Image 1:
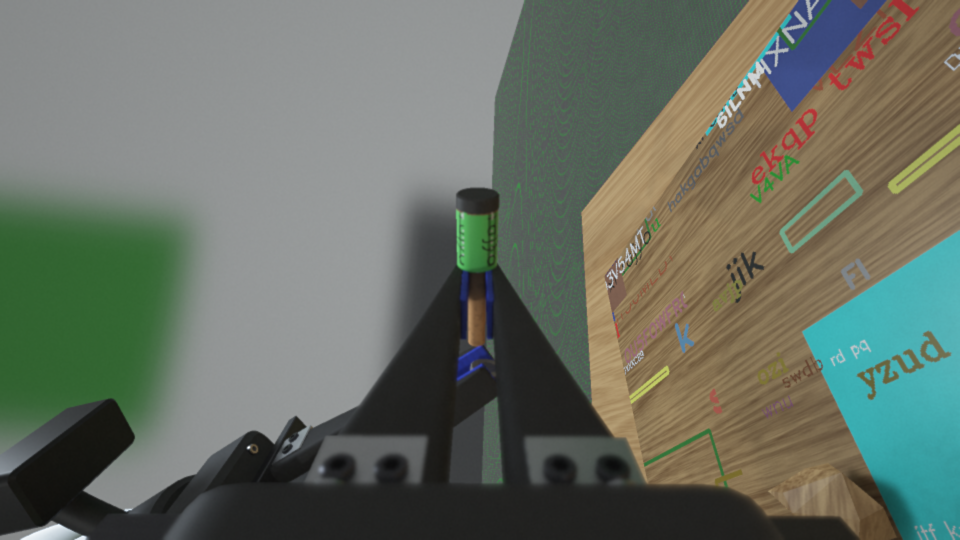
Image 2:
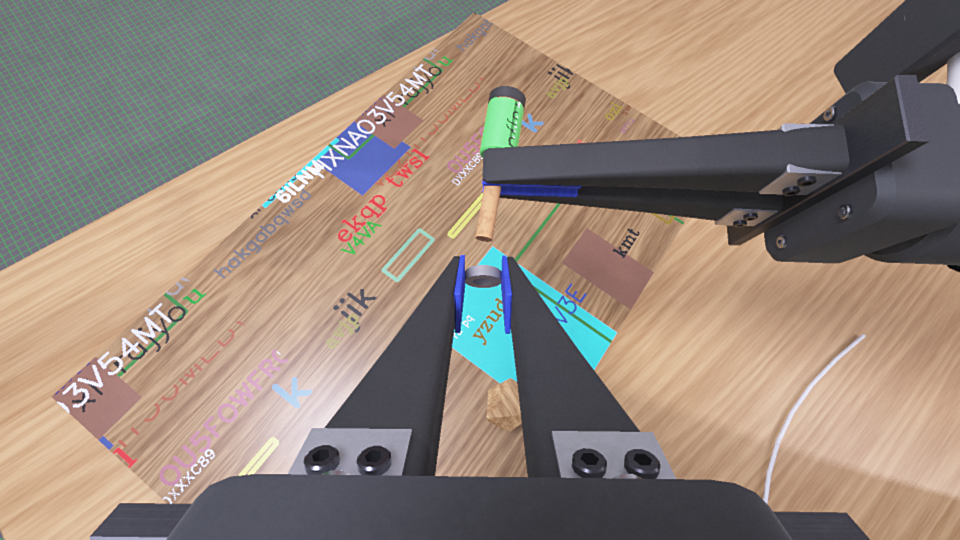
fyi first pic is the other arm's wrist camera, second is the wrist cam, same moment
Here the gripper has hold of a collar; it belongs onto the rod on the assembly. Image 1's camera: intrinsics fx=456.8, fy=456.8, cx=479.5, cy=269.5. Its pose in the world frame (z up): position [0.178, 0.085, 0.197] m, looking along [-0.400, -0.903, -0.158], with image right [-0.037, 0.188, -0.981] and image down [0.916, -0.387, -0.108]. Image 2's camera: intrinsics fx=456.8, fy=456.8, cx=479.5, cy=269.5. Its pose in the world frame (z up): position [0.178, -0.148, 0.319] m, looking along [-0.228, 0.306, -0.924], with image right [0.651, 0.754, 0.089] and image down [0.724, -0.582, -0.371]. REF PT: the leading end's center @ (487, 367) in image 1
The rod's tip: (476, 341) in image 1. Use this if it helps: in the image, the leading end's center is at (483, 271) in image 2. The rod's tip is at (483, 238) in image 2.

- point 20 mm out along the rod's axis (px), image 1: (476, 381)
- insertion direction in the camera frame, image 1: [0.01, -0.90, -0.45]
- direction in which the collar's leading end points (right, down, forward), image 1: [0.16, -0.94, -0.30]
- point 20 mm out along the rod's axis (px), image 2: (475, 291)
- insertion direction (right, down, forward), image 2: [0.16, -0.96, 0.23]
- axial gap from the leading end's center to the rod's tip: 11 mm
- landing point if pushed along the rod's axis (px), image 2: (488, 243)
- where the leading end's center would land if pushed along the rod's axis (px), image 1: (488, 343)

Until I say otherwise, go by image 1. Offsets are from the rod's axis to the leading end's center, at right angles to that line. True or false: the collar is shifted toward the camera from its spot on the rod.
True

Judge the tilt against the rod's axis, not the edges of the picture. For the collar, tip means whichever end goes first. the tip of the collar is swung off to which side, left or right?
right

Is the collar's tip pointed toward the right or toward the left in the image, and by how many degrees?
Toward the right, 8°

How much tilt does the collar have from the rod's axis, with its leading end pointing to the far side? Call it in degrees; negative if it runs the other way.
+9

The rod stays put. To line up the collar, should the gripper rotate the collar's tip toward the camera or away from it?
Rotate the tip 9° toward the camera.

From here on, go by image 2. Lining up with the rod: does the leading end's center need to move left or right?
left

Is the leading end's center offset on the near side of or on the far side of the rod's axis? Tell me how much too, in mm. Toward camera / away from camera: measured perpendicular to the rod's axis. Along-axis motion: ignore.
4 mm to the far side

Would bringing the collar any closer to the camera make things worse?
No
